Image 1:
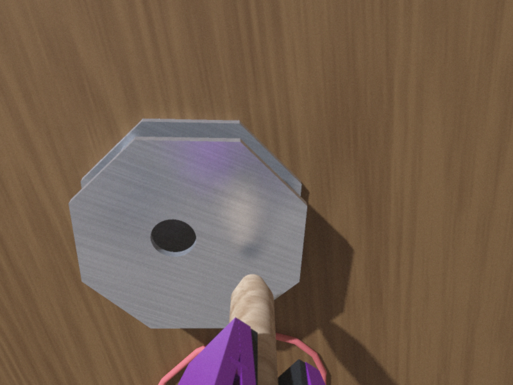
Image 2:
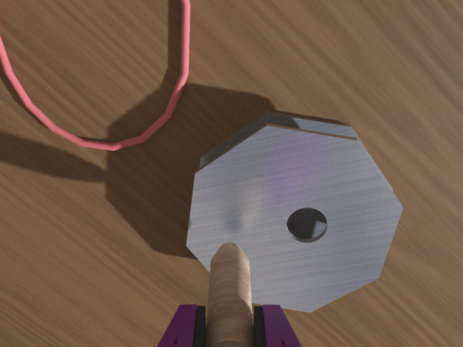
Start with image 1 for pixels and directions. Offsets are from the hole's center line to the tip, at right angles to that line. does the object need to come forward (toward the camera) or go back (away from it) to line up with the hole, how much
forward, 8.9 mm
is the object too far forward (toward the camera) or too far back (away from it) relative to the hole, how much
too far back, 8.9 mm
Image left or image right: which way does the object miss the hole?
Image right
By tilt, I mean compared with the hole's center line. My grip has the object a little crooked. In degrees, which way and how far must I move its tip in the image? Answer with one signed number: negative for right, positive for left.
3°
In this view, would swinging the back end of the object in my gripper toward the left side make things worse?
Yes
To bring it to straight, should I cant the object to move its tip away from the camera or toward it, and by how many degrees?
Tip toward the camera, 4°
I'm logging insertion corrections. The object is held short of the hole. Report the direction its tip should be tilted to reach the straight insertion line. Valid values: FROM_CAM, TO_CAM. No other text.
TO_CAM
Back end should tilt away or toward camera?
away
